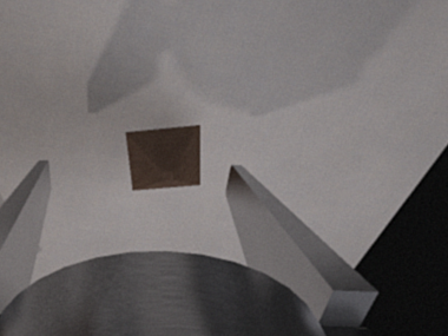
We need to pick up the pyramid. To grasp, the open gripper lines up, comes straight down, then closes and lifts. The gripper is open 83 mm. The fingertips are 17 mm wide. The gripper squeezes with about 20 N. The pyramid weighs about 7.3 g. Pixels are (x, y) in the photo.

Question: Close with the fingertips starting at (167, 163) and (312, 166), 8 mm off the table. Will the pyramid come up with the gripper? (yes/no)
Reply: no
